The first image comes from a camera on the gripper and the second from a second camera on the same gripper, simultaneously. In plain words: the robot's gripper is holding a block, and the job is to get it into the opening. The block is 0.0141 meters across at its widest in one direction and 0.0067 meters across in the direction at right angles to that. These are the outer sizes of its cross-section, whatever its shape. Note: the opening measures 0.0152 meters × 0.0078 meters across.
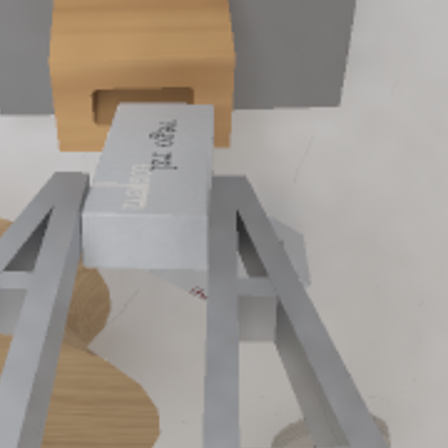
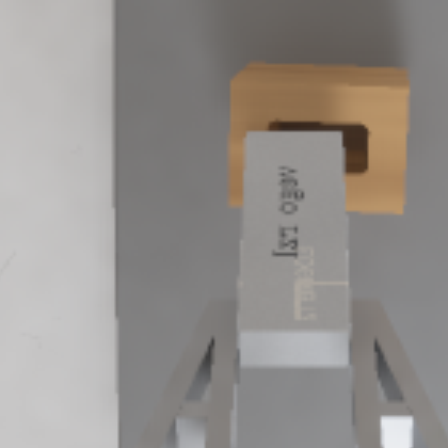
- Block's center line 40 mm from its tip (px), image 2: [294, 349]
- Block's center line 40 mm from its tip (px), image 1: [144, 242]
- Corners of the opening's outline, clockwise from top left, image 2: [267, 120], [369, 124], [367, 175], [266, 171]
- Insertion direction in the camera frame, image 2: [0.08, -0.27, 0.96]
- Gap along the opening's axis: 3.4 mm
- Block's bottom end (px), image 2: [294, 148]
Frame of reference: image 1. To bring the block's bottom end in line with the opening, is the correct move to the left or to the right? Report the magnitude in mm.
Left, 3.2 mm
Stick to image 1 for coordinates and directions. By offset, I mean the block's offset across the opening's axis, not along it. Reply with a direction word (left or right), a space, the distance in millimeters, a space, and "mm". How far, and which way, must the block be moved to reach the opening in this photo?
left 3.2 mm
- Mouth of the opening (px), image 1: [143, 106]
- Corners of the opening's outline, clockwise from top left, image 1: [90, 89], [194, 86], [194, 123], [93, 126]
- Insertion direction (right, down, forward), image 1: [-0.06, -0.66, 0.75]
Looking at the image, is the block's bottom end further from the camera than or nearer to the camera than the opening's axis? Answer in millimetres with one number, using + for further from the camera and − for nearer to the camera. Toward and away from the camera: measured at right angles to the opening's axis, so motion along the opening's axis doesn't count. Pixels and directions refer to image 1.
0.5
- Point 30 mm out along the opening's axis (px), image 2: [301, 190]
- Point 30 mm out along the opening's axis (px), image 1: [148, 272]
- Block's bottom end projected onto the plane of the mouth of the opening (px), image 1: [165, 108]
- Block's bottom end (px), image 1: [165, 124]
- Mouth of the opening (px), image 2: [317, 147]
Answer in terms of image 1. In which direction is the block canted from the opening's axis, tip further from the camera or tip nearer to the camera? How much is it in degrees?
Further, 28°
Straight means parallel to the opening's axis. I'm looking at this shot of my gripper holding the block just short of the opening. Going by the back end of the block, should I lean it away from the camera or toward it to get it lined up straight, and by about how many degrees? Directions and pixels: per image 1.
Away from the camera, 28°
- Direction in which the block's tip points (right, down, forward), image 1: [0.02, -0.23, 0.97]
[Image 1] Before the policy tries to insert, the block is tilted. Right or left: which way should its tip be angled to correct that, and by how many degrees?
Left, 5 degrees
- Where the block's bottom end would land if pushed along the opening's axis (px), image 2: [296, 144]
